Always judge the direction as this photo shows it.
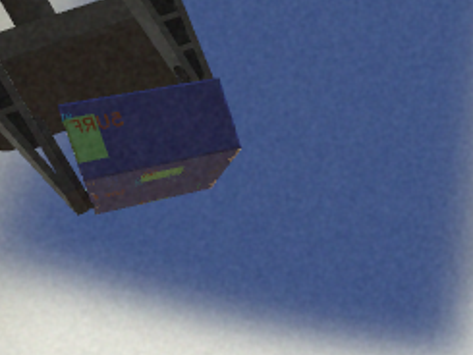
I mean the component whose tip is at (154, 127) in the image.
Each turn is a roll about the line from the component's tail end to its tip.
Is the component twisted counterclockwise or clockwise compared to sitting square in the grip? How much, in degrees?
11° clockwise
